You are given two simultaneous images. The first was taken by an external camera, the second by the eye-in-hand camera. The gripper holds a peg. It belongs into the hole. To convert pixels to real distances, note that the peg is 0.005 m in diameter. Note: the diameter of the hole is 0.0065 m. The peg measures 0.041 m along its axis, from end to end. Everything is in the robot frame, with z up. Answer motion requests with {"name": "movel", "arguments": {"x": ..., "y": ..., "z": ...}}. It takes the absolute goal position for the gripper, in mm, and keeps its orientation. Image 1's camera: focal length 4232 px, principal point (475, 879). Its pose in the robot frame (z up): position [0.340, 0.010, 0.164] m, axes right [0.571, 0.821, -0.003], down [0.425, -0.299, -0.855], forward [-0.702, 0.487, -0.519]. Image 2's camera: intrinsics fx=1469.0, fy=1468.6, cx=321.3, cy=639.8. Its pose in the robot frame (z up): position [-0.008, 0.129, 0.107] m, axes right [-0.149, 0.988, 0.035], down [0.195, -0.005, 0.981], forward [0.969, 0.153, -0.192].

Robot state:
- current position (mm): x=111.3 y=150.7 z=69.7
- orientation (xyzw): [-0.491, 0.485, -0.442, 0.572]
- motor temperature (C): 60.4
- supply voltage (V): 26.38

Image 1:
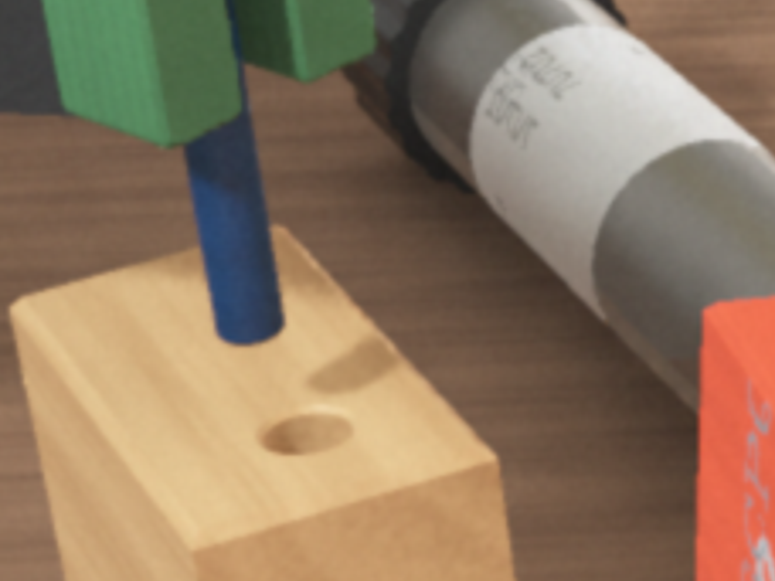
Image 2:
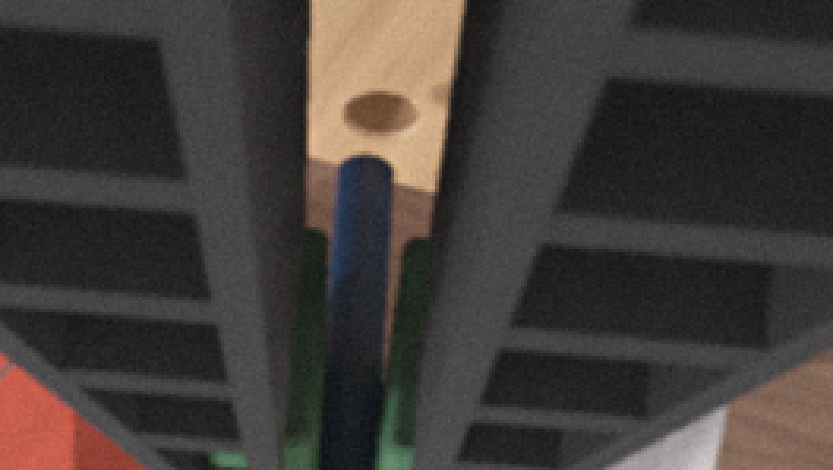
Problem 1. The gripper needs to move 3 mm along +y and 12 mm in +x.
{"name": "movel", "arguments": {"x": 123.3, "y": 153.7, "z": 69.7}}
